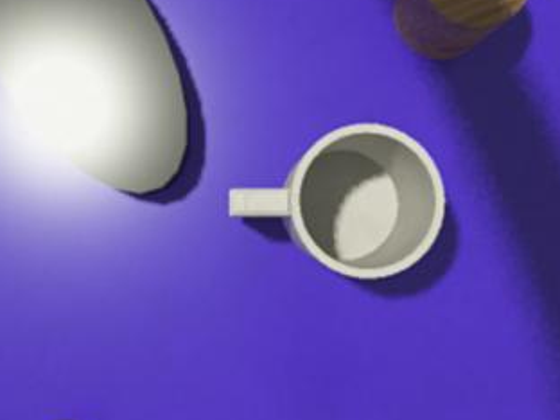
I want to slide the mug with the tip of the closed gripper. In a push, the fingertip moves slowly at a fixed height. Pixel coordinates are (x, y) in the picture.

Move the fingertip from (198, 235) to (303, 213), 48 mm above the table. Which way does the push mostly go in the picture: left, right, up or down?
right

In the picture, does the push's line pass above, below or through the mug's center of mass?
Through it

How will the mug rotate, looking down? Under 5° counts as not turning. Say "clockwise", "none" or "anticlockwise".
none
